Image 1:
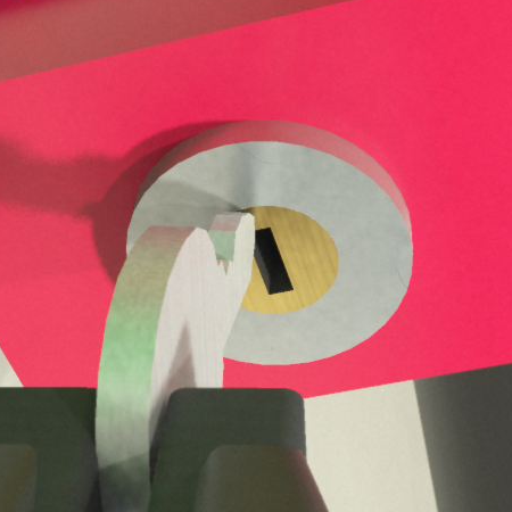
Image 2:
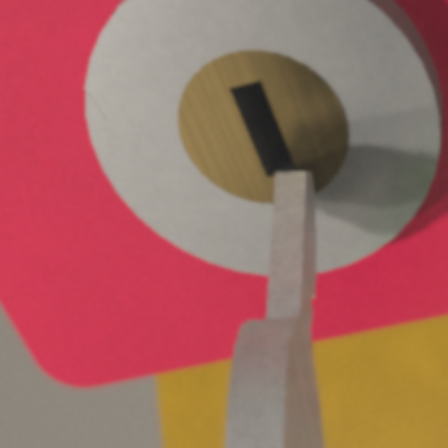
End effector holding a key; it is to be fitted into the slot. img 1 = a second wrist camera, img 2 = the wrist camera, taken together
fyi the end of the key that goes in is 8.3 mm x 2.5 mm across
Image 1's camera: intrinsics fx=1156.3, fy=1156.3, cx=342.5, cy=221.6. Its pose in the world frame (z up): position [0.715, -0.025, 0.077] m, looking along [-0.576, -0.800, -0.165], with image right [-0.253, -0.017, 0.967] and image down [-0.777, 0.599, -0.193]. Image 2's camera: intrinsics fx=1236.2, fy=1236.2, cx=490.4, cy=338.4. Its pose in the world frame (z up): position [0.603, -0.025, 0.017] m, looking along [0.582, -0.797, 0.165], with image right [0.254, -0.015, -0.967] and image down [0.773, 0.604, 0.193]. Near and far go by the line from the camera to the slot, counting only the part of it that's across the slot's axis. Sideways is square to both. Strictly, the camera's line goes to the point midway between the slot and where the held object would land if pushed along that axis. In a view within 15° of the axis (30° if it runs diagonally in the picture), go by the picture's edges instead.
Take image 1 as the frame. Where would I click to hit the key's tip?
(242, 227)
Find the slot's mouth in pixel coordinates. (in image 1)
(269, 261)
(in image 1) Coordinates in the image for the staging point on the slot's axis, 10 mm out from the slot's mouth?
(262, 326)
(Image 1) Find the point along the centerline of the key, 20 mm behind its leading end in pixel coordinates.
(200, 320)
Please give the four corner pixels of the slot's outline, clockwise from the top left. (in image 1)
(244, 232), (270, 226), (294, 289), (268, 294)
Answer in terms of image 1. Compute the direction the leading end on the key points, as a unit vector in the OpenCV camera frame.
[0.10, -0.39, 0.92]
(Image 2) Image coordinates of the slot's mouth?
(263, 130)
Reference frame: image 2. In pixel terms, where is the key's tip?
(298, 183)
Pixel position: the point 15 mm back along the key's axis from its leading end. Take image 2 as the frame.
(292, 317)
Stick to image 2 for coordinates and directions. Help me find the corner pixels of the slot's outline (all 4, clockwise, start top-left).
(229, 87), (260, 80), (297, 170), (266, 177)
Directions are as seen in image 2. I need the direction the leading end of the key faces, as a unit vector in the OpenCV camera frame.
[-0.06, -0.78, 0.63]
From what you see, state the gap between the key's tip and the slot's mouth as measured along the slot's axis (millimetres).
0.5
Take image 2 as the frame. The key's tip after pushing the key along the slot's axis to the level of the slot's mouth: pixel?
(299, 180)
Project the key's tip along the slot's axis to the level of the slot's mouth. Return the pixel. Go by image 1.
(242, 224)
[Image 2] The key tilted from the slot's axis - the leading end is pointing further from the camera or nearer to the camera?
nearer
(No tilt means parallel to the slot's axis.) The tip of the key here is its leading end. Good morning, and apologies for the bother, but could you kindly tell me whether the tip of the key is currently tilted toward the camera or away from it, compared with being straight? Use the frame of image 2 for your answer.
Toward
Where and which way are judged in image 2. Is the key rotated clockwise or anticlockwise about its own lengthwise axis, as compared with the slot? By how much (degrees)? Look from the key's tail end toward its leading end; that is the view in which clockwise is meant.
14.0° clockwise
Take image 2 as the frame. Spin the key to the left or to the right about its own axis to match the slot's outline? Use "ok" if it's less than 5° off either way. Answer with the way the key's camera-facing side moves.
left
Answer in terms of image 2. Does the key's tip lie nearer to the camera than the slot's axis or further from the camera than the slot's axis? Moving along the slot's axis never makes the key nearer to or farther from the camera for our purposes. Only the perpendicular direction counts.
further
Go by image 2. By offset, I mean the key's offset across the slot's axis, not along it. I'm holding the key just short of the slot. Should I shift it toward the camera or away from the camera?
I should shift it toward the camera.
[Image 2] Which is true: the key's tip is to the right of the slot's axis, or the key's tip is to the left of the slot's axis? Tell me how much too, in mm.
4.0 mm right
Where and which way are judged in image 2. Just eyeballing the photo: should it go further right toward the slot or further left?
It should go further left.
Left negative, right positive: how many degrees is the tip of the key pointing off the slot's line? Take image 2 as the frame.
-9.2°
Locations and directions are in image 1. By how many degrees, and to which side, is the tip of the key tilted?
6.5° to the right
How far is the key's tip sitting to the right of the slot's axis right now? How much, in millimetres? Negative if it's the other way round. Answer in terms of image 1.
-3.2
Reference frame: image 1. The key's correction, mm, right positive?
3.2 mm
